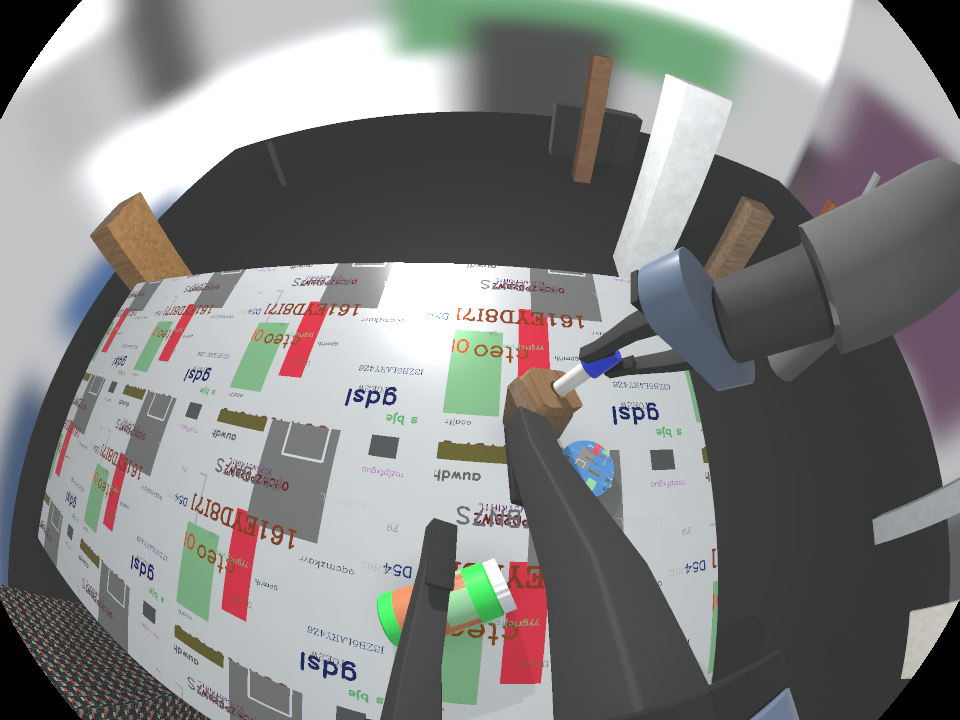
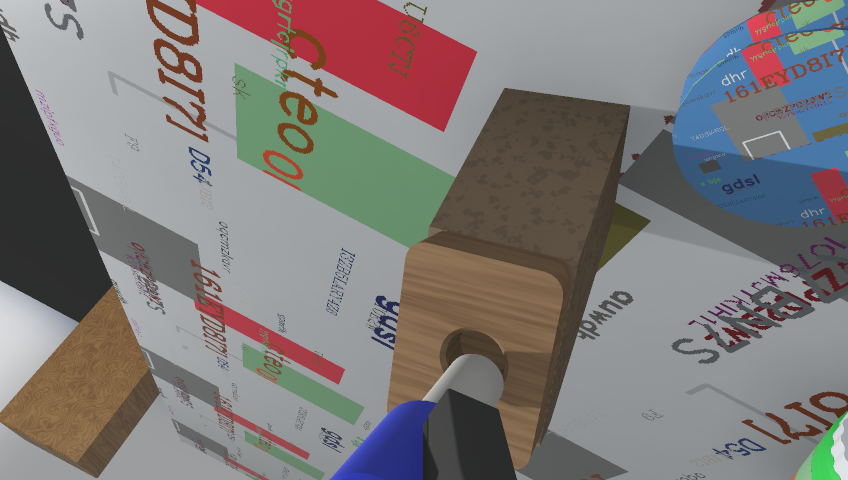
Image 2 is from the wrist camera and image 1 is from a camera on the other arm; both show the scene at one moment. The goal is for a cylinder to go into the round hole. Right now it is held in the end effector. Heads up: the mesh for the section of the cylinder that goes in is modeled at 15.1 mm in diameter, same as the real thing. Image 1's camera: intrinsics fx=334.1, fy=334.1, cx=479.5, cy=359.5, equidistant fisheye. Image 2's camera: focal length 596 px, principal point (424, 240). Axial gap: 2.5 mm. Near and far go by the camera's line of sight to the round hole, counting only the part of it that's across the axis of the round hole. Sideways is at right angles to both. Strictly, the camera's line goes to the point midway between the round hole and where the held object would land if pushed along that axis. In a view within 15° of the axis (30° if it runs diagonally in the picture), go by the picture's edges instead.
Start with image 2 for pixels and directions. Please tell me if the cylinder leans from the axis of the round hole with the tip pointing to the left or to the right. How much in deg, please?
2° left

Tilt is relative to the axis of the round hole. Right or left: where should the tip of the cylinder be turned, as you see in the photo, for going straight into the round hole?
right

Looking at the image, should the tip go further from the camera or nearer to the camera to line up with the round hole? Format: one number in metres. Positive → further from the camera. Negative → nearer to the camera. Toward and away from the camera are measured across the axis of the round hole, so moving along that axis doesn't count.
-0.002

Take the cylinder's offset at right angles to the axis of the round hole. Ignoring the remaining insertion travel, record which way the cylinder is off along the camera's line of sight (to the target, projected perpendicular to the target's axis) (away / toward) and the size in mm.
Away, 2 mm

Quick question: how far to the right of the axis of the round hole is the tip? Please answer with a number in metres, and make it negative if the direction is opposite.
0.003

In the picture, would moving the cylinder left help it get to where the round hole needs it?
Yes

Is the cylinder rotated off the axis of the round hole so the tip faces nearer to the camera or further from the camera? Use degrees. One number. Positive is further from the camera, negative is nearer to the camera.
3
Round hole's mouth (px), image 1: (558, 389)
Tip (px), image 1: (558, 389)
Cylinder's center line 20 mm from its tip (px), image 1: (575, 377)
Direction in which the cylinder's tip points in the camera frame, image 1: [-0.60, 0.56, 0.57]
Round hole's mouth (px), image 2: (473, 361)
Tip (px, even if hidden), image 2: (476, 380)
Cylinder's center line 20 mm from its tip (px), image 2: (452, 414)
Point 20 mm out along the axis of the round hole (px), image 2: (445, 395)
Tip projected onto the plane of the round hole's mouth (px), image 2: (479, 376)
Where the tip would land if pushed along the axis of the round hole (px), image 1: (556, 391)

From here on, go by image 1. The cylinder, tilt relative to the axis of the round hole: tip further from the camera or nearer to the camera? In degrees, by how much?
1° nearer
